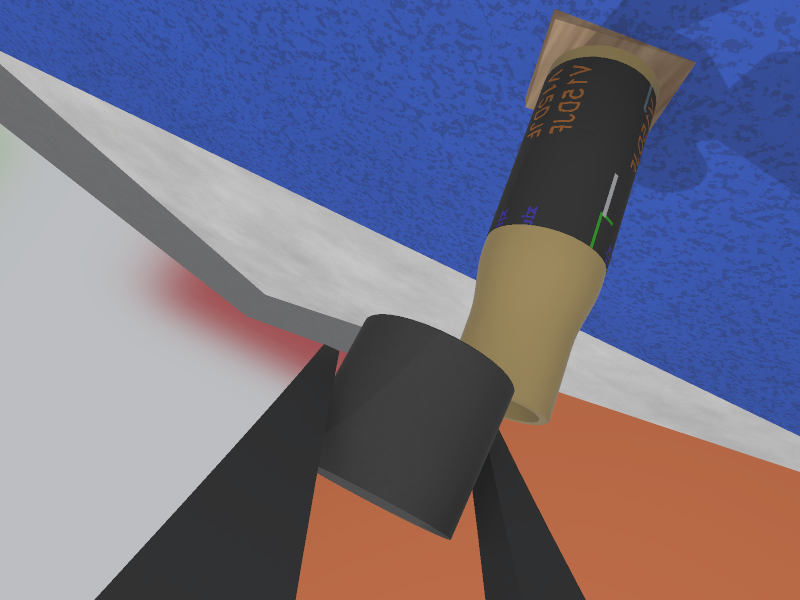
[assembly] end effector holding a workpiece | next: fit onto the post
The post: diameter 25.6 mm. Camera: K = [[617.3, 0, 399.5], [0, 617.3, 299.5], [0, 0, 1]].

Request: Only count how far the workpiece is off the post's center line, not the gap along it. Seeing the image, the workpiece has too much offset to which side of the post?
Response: The left
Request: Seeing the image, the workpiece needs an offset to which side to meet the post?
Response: The right
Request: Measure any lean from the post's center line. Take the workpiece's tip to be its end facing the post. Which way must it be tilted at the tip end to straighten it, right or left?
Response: left
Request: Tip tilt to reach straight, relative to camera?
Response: 3° toward the camera.
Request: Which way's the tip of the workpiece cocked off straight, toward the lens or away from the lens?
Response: Away
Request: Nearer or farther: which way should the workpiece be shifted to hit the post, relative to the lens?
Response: Farther
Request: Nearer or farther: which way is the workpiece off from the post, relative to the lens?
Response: Nearer
